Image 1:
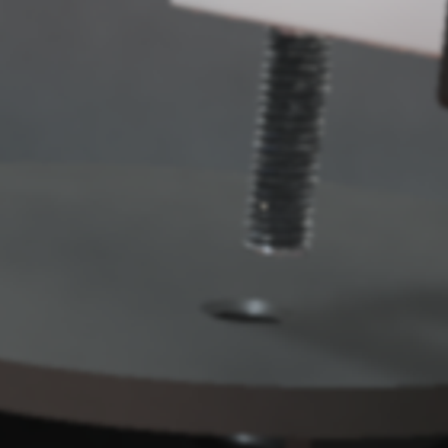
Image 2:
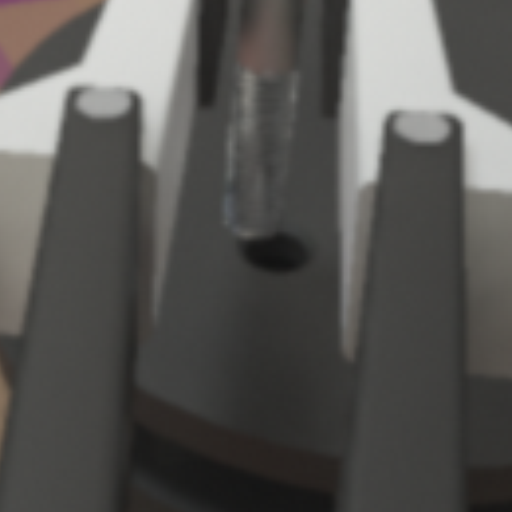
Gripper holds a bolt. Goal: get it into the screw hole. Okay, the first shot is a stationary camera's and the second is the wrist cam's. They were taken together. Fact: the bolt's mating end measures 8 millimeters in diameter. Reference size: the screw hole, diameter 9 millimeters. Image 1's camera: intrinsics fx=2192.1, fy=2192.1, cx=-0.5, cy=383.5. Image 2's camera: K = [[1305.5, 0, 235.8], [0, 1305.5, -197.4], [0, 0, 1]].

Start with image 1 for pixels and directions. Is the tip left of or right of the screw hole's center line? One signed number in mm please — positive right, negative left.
3
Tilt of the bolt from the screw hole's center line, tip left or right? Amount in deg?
Left, 1°
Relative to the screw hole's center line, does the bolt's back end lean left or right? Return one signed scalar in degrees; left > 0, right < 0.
-1
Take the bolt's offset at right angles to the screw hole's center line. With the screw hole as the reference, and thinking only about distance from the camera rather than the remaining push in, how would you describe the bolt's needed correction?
Further from the camera
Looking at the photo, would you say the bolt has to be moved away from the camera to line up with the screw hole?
Yes
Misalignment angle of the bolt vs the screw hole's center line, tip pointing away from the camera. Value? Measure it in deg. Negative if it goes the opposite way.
-1
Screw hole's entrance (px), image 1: (246, 311)
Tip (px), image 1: (275, 249)
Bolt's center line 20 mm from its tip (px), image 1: (295, 75)
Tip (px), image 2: (252, 220)
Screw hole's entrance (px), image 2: (276, 245)
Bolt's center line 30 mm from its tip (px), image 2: (270, 23)
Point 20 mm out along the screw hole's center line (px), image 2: (284, 124)
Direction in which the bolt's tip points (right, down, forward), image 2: [-0.07, 0.93, 0.36]
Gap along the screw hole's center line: 9 mm
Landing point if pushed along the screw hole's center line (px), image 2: (249, 277)
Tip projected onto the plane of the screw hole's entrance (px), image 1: (268, 328)
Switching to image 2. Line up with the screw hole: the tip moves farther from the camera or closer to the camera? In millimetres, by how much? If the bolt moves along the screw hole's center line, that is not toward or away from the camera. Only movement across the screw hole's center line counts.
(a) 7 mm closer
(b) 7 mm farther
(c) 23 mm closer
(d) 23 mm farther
b
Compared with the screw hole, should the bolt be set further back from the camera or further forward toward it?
Further back
